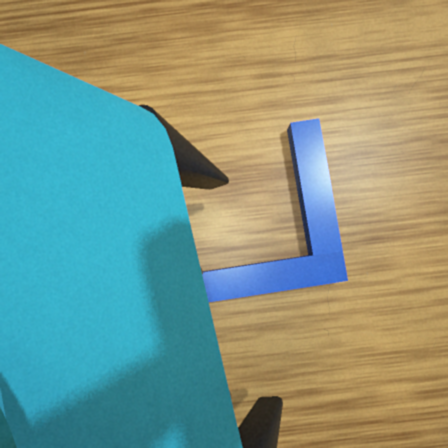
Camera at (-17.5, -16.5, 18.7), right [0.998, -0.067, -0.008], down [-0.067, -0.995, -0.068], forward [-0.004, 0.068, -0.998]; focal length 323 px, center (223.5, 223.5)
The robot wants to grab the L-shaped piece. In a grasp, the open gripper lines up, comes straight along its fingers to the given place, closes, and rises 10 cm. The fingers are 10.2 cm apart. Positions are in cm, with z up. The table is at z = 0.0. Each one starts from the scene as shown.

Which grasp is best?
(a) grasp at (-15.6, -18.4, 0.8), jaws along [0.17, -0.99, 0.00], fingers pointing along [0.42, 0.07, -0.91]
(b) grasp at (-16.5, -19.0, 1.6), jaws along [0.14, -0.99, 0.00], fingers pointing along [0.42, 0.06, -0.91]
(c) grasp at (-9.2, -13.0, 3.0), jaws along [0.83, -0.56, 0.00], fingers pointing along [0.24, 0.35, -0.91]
(a)

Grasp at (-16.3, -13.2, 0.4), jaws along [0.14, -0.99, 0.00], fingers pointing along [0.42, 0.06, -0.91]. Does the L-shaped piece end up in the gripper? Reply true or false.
false

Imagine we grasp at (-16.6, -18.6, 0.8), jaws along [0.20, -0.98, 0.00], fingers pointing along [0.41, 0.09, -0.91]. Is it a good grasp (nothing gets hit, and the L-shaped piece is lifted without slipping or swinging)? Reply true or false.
true

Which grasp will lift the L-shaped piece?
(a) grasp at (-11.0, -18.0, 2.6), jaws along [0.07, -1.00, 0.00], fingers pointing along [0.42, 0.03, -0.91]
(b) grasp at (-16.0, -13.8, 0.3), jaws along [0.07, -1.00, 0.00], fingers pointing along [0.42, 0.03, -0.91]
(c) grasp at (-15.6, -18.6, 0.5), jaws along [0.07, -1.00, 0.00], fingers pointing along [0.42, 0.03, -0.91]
(c)
